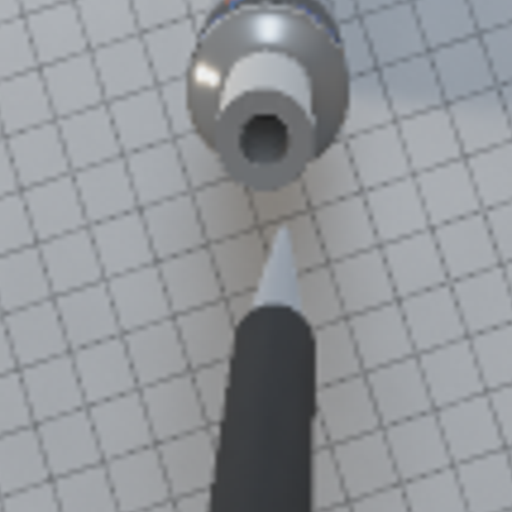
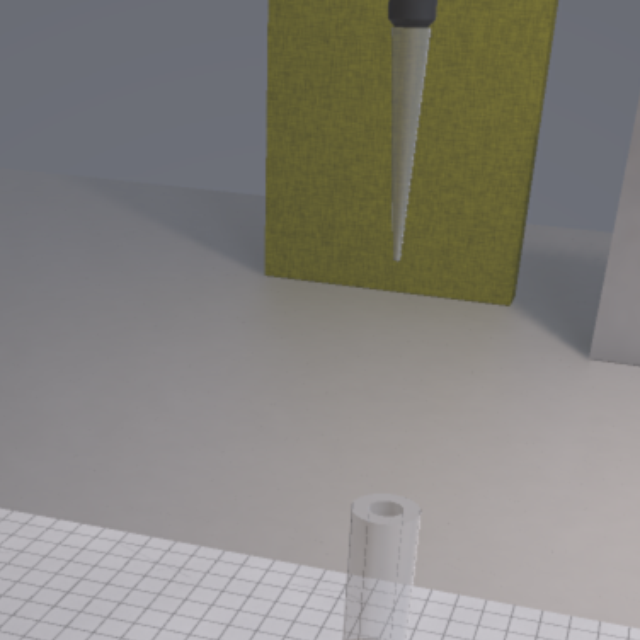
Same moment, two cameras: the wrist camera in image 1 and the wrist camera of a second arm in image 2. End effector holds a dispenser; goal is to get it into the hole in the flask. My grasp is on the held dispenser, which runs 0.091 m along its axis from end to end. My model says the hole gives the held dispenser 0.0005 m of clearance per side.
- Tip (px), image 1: [283, 232]
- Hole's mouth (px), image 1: [264, 139]
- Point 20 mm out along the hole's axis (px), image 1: [261, 175]
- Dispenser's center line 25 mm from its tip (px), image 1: [276, 320]
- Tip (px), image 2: [396, 260]
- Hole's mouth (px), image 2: [386, 508]
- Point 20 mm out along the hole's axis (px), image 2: [395, 398]
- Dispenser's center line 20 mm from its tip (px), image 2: [405, 110]
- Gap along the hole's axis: 42 mm
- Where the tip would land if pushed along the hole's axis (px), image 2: [375, 512]
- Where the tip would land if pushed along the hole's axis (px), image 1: [284, 144]
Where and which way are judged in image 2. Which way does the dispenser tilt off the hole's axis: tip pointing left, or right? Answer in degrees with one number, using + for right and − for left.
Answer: 1.1
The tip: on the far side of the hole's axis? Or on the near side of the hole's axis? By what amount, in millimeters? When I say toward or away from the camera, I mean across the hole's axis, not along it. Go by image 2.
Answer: 2 mm to the near side
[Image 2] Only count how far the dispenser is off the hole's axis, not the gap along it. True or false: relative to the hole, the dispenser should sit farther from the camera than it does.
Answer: True
